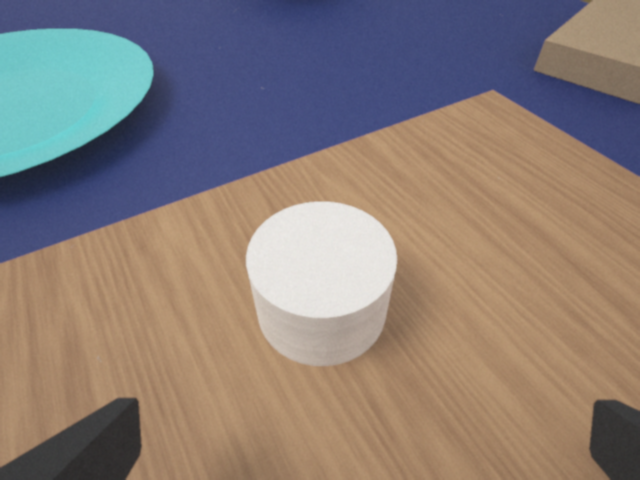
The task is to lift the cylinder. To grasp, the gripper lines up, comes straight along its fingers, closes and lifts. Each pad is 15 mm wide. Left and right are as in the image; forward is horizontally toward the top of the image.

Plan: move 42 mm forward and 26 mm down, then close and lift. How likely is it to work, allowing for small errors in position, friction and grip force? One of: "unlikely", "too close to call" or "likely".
too close to call

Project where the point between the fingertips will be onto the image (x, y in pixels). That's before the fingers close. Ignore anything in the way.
[350, 326]

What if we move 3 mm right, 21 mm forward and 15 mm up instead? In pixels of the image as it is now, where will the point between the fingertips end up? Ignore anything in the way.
[374, 318]

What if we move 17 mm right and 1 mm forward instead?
[434, 420]

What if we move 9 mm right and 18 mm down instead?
[392, 447]

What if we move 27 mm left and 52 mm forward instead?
[270, 260]

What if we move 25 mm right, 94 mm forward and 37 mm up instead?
[430, 86]
